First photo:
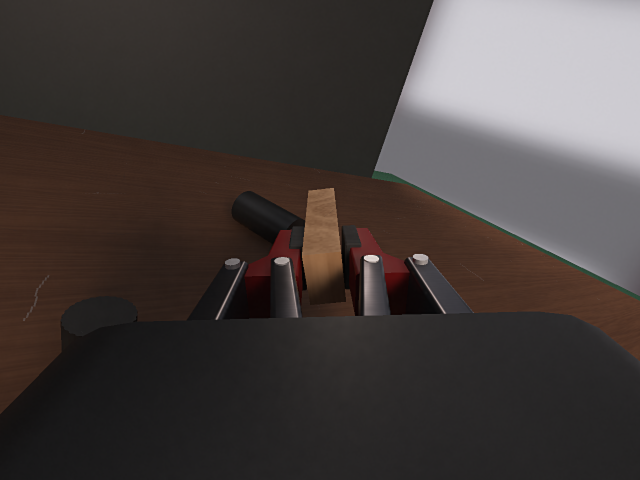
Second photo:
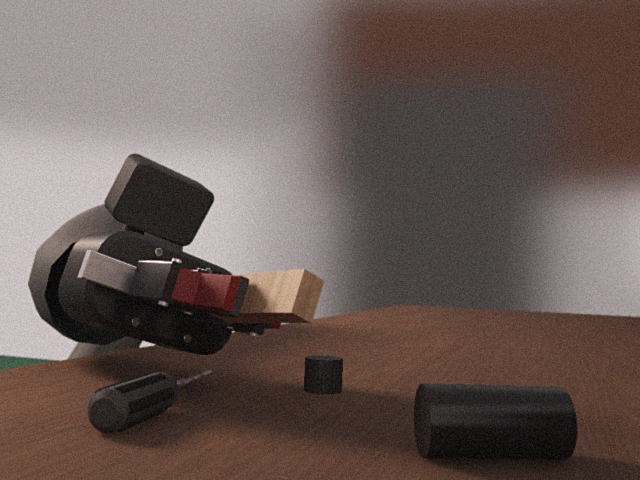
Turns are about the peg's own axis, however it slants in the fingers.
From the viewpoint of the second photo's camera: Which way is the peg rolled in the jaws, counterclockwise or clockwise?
clockwise

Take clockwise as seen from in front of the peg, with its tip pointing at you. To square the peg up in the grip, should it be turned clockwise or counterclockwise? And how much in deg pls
counterclockwise, 6°

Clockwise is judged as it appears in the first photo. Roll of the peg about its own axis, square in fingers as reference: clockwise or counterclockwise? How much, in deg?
counterclockwise, 6°

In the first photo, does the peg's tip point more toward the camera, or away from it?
away
